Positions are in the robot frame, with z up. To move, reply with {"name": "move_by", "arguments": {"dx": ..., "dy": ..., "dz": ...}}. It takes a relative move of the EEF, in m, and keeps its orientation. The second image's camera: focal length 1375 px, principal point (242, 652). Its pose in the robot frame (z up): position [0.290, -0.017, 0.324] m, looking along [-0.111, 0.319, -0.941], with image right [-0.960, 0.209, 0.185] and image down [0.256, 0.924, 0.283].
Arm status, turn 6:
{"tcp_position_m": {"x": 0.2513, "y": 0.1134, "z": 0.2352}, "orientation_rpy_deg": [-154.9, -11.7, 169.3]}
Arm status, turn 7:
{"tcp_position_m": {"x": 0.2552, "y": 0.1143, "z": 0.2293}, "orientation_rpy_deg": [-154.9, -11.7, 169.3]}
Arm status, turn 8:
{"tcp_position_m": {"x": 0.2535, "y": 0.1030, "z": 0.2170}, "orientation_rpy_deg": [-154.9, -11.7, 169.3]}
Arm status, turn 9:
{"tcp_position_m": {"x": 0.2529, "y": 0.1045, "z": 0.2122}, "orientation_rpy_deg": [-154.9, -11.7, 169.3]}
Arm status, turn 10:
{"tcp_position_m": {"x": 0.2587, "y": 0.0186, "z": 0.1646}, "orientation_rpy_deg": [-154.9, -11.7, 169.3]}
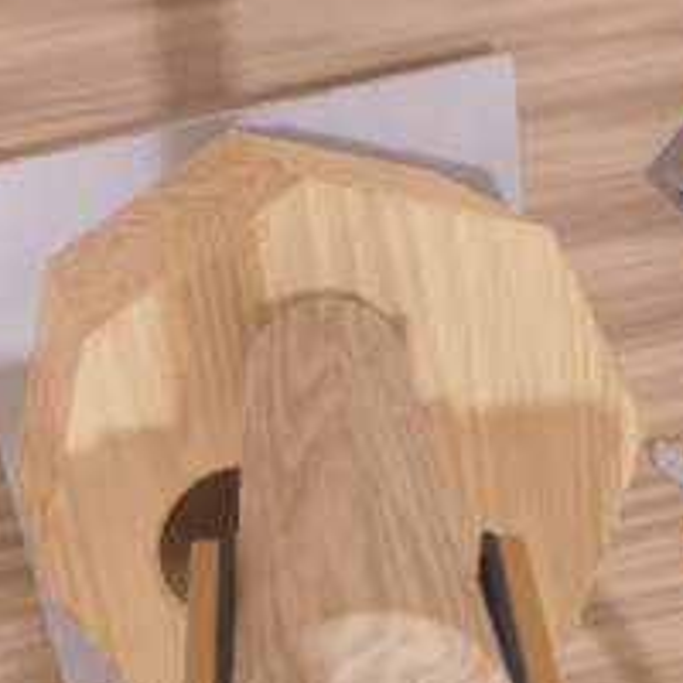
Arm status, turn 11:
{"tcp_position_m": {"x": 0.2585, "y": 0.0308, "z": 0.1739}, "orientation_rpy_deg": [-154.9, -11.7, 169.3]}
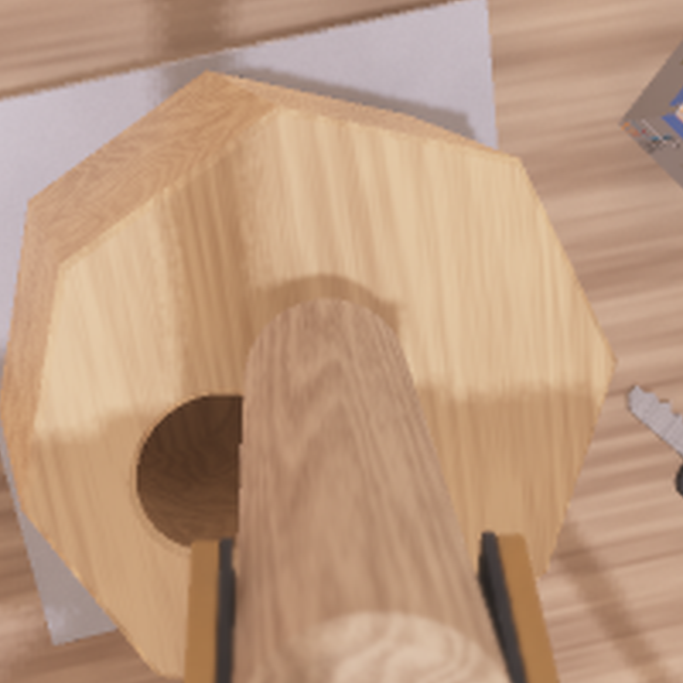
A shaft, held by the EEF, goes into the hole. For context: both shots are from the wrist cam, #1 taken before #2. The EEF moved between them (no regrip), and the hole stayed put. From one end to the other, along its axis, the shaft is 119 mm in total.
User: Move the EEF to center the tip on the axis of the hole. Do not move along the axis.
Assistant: {"name": "move_by", "arguments": {"dx": 0.0188, "dy": 0.0197, "dz": -0.0040}}
